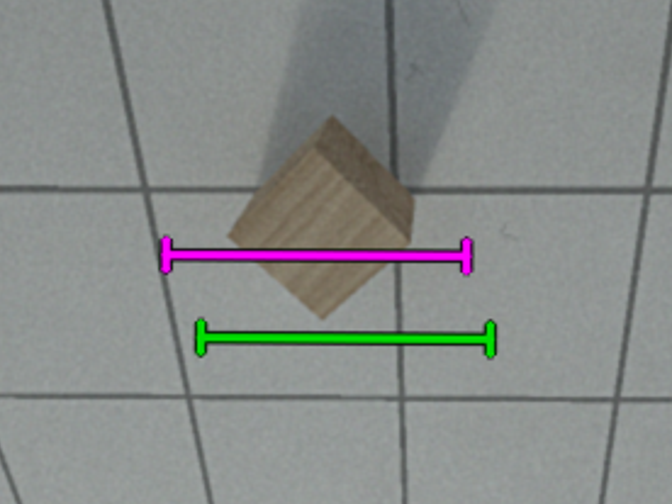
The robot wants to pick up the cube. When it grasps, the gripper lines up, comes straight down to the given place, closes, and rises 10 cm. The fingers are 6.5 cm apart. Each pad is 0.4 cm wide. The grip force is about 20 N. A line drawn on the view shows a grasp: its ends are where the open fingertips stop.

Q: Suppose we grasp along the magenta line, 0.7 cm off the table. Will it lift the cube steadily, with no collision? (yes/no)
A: no
